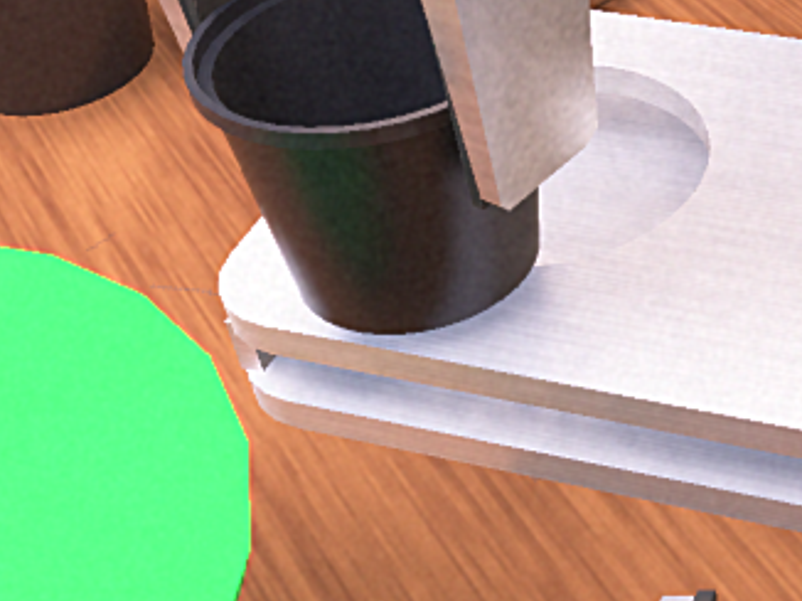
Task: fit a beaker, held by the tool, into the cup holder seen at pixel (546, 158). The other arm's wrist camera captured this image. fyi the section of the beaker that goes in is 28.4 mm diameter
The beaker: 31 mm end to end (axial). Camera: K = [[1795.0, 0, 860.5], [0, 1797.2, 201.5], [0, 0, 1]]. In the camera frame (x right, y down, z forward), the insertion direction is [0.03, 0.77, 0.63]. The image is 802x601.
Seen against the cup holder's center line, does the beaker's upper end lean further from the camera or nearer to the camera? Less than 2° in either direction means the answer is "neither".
Further
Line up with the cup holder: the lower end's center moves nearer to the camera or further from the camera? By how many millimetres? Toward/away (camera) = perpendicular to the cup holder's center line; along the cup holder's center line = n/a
16 mm further
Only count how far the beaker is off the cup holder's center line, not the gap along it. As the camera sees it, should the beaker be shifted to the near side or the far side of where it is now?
the far side
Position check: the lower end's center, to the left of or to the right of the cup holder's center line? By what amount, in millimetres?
17 mm left
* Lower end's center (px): [419, 255]
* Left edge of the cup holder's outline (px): [380, 191]
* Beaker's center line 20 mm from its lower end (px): [385, 114]
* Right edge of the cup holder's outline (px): [706, 126]
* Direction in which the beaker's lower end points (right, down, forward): [0.04, 0.80, 0.60]
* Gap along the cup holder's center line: 2 mm
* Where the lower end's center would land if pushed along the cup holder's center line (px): [421, 266]
